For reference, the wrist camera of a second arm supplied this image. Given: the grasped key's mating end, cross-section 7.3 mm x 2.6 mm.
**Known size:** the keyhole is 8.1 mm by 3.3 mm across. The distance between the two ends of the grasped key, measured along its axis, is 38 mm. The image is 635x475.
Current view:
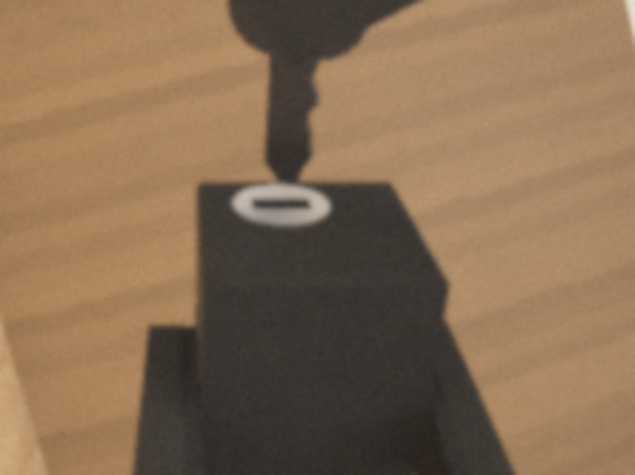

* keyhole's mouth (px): (281, 204)
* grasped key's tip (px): (289, 182)
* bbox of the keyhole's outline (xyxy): [251, 199, 312, 209]
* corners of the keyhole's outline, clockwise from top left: (251, 199), (308, 199), (312, 208), (253, 209)
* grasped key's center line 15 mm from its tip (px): (296, 79)
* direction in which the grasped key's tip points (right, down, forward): [-0.02, 0.94, 0.34]
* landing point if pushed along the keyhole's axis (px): (289, 190)
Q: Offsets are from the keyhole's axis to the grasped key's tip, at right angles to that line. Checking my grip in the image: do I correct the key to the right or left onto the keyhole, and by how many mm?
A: Left, 1.0 mm
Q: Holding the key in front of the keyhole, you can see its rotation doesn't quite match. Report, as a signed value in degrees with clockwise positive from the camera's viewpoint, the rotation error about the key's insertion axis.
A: +17 degrees
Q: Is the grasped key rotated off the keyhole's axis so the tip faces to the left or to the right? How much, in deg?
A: left, 1 degree
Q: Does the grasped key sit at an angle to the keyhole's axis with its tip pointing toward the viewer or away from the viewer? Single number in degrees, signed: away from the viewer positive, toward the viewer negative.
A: -2
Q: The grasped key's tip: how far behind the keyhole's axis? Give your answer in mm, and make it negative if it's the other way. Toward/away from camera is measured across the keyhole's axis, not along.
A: 4.7
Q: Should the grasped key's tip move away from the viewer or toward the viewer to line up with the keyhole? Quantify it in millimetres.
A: toward, 4.7 mm
